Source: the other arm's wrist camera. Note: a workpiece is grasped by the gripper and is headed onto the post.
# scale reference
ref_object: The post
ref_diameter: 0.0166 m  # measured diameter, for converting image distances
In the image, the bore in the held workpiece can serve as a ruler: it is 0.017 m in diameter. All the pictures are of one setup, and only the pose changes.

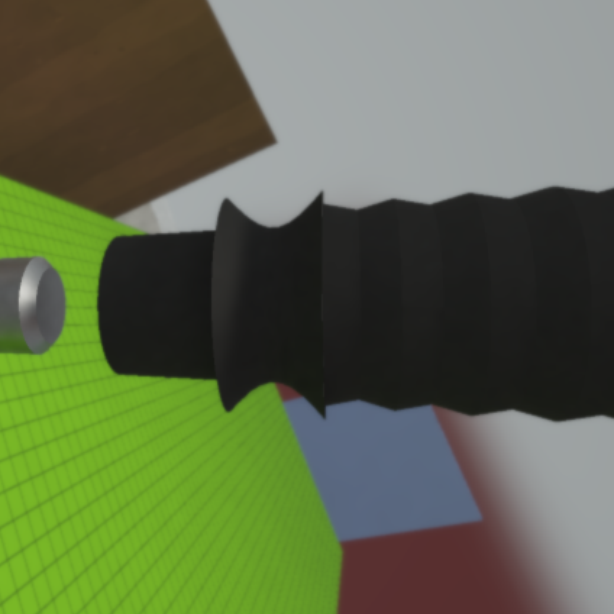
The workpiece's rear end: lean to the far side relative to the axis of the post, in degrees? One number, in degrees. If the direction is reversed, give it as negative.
0.0

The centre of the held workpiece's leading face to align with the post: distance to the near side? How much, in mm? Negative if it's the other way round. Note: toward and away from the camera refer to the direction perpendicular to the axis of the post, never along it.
0.0

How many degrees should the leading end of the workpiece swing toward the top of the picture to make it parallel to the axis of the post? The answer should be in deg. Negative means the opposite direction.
0.0

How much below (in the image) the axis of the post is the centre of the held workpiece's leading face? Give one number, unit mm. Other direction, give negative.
0.0
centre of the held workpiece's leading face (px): (119, 305)

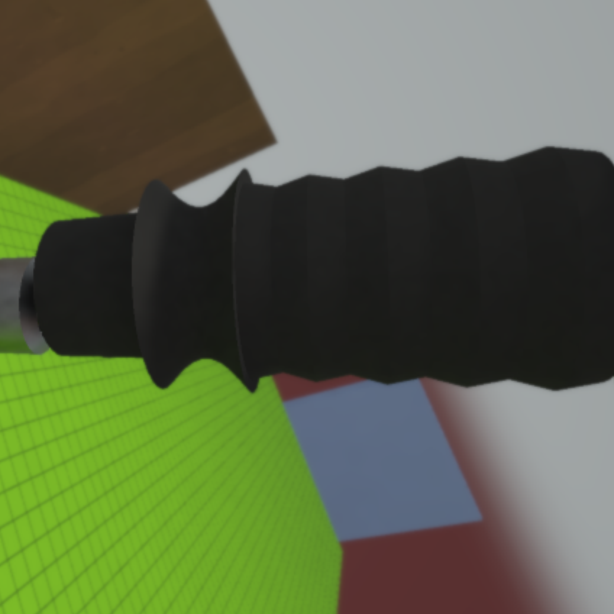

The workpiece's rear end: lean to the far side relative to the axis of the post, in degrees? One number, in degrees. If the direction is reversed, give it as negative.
-1.1

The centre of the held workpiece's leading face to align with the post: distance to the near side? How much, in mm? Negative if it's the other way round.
-2.4

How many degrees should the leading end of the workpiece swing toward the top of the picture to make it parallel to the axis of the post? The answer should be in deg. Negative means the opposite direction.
1.1

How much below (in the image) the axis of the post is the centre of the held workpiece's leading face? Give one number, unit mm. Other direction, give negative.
-2.8
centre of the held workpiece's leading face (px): (62, 288)

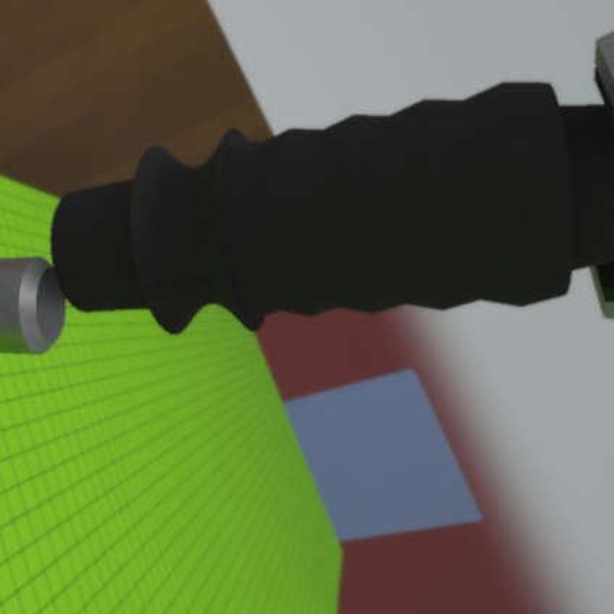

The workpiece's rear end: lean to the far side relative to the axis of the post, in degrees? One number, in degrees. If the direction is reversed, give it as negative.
-7.3

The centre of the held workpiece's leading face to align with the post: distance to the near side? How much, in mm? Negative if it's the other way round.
9.9

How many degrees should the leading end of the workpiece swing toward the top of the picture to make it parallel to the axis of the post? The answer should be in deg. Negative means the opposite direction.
3.8

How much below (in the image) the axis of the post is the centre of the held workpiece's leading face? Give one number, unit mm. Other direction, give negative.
-9.1
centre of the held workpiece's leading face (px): (81, 251)

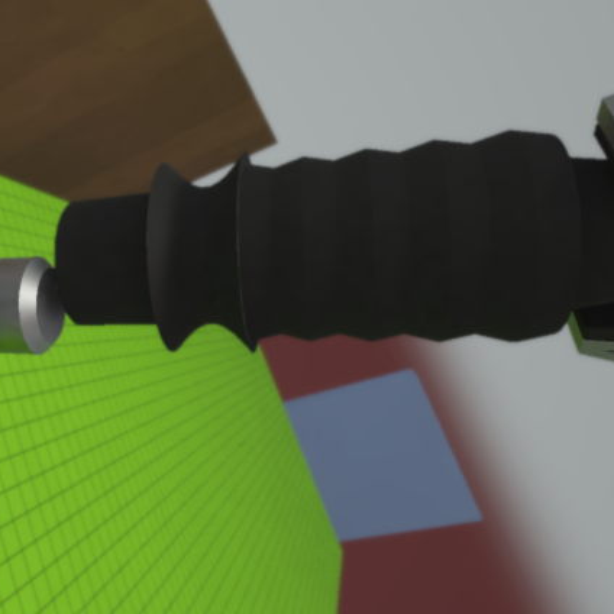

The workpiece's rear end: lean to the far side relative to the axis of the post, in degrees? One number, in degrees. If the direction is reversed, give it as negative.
-0.1

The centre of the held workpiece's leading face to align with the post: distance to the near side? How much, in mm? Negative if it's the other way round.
7.8

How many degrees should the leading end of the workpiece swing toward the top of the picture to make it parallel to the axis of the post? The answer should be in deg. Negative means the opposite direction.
1.2

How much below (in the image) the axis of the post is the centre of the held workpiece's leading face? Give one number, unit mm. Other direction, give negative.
-7.1
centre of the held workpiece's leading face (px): (77, 263)

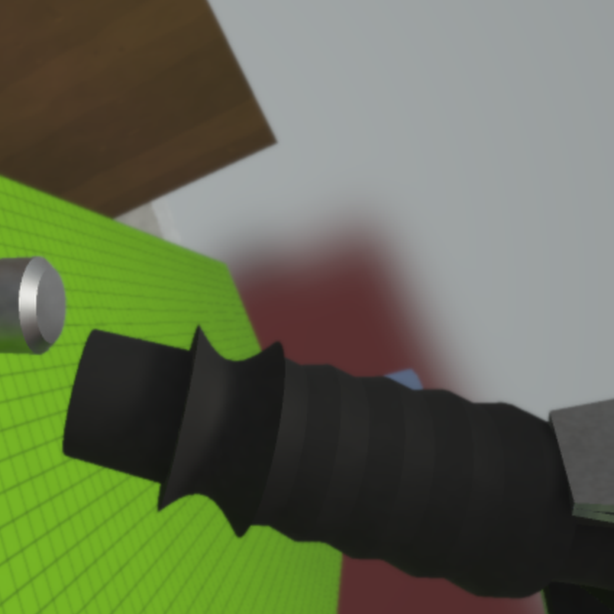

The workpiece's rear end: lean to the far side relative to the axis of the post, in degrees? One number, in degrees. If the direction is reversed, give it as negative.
13.9

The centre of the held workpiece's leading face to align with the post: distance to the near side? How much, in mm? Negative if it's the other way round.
4.5

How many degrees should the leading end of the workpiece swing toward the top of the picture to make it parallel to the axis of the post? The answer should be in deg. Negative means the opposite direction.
-11.5

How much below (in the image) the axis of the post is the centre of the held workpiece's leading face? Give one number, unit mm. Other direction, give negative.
14.2
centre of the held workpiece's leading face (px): (78, 391)
